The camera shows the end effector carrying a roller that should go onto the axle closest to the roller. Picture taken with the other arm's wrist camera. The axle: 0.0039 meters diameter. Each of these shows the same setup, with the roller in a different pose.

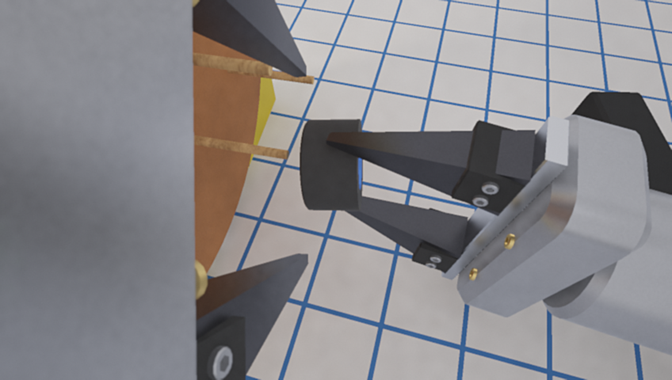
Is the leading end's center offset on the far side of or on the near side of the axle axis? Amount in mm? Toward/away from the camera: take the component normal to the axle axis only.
far side, 2.3 mm
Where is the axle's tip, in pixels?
(287, 155)
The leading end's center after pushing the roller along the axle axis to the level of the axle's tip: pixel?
(288, 161)
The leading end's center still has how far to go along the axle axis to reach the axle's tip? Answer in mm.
8.8 mm

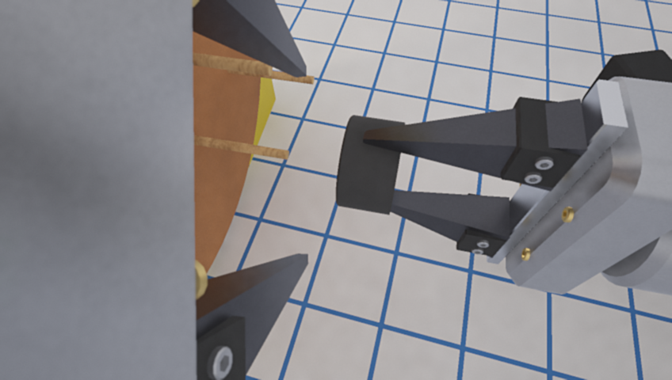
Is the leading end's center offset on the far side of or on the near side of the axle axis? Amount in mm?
far side, 0.8 mm
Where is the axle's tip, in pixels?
(287, 155)
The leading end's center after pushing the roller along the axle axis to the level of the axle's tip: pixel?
(288, 151)
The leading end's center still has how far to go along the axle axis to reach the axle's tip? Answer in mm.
23.3 mm

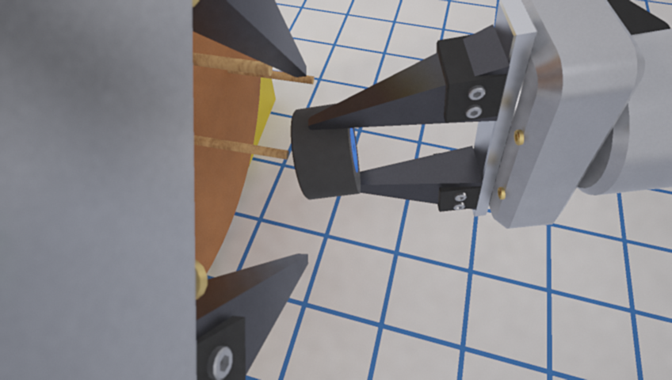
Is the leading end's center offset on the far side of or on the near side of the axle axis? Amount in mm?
far side, 0.7 mm
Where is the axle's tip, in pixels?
(287, 155)
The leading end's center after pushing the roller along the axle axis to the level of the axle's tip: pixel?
(288, 152)
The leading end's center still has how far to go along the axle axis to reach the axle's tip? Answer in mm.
5.9 mm

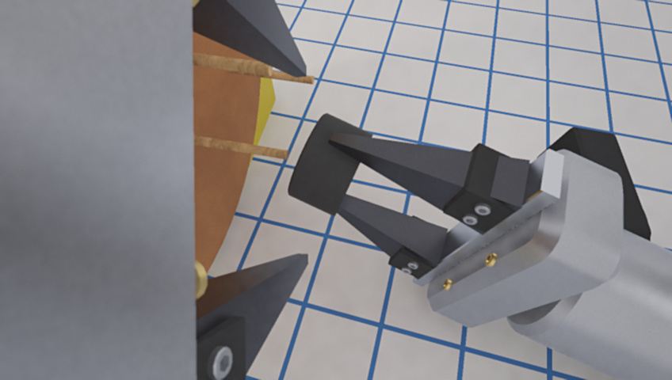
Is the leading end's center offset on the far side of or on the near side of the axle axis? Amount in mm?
far side, 1.6 mm
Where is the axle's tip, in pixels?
(287, 155)
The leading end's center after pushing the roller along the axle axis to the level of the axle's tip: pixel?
(289, 151)
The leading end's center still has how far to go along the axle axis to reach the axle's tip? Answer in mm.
7.4 mm

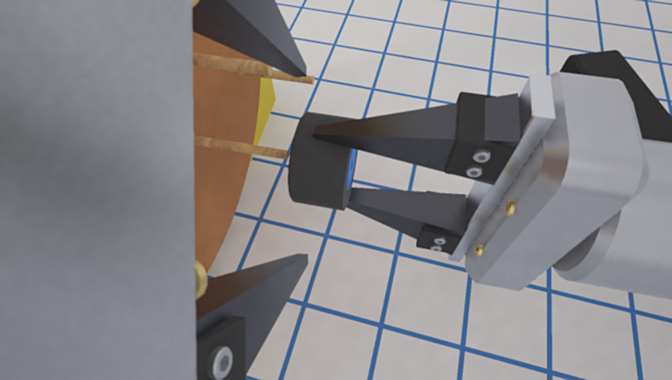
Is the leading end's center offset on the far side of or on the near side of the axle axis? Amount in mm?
0.0 mm
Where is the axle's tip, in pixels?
(287, 155)
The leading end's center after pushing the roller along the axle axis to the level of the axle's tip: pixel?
(287, 155)
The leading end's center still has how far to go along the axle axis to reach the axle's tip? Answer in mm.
5.4 mm

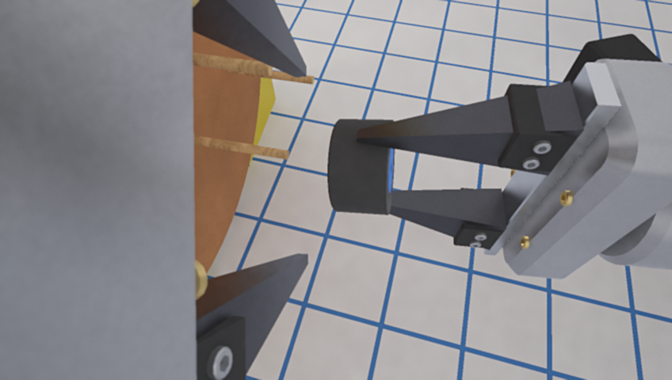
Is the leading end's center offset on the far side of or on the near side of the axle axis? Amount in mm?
near side, 0.7 mm
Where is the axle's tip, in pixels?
(287, 155)
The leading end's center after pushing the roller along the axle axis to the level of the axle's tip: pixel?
(286, 157)
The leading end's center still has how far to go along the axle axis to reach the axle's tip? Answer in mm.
21.1 mm

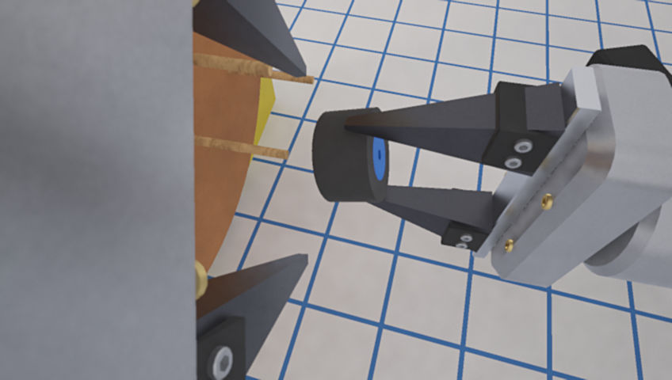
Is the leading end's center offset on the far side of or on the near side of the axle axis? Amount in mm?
far side, 2.8 mm
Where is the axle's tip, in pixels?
(287, 155)
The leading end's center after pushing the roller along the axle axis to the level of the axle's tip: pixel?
(290, 150)
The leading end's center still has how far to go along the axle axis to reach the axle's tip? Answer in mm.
16.5 mm

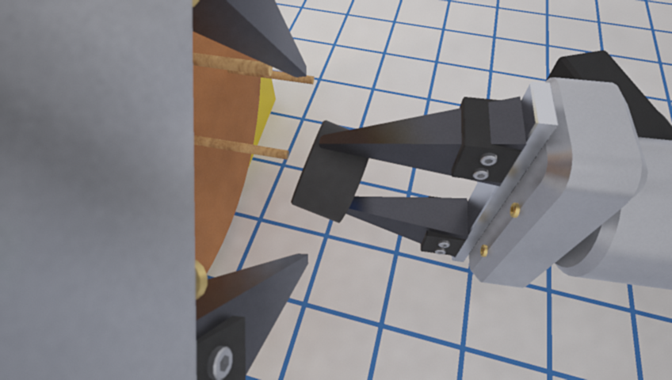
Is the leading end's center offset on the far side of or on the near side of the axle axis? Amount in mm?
far side, 0.5 mm
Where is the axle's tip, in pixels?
(287, 155)
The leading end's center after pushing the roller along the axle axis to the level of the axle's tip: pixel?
(287, 158)
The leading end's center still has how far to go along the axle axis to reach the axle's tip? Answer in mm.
8.3 mm
